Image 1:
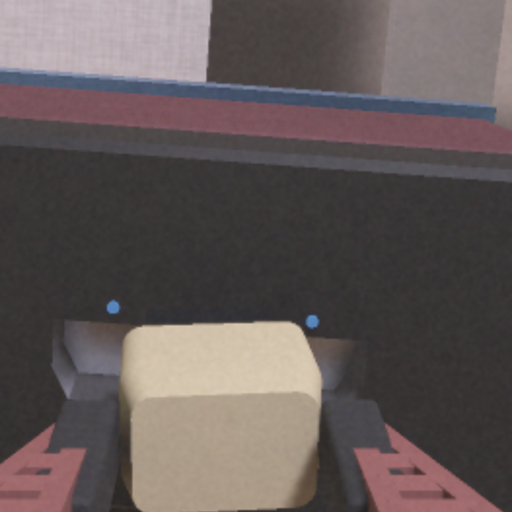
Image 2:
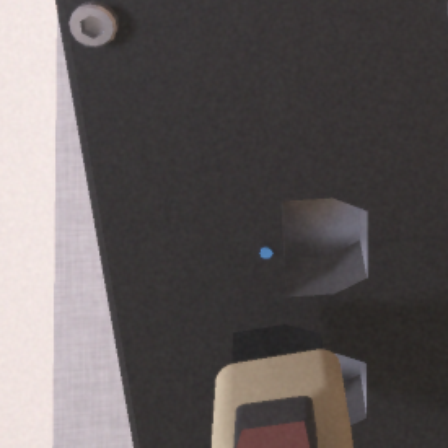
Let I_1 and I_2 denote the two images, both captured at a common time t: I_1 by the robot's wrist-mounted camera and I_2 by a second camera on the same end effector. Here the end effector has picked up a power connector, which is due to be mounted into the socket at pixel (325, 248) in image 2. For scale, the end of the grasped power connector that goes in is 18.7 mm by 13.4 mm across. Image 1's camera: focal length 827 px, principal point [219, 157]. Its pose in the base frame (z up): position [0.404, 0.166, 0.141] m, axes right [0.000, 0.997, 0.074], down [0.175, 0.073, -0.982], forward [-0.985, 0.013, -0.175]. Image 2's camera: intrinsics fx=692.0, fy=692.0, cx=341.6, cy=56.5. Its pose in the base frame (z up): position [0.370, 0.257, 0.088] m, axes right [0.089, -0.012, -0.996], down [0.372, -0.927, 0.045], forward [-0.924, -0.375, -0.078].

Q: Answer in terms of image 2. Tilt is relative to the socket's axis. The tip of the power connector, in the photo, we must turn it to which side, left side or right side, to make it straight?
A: right
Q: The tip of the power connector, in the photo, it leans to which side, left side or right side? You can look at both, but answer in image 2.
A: left
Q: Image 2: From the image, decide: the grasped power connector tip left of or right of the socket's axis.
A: left
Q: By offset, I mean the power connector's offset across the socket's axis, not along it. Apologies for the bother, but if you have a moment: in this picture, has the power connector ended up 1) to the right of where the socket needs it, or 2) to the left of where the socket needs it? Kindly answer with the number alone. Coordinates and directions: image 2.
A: 2
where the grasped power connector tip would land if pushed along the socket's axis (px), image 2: [282, 329]
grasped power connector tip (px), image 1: [209, 348]
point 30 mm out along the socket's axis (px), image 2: [341, 399]
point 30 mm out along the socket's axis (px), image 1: [330, 478]
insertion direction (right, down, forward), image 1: [0.00, -0.18, 0.98]
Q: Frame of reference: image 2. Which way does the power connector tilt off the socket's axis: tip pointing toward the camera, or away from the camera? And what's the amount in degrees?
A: away, 5 degrees
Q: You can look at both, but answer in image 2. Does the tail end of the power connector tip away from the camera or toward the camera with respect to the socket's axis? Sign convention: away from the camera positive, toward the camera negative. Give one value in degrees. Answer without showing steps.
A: -5
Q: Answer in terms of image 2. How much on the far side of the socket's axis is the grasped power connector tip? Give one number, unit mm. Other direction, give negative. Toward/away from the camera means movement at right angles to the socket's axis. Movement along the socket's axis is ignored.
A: +16
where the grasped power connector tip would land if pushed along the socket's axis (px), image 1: [209, 325]
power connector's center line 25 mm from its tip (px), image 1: [223, 438]
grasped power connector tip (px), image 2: [283, 373]
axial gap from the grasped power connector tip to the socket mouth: 9 mm
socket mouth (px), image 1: [306, 376]
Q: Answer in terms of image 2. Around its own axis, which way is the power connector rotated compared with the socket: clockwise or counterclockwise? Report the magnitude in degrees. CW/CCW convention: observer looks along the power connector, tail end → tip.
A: counterclockwise, 4 degrees
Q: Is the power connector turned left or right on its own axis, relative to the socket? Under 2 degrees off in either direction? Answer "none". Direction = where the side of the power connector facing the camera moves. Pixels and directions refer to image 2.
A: left
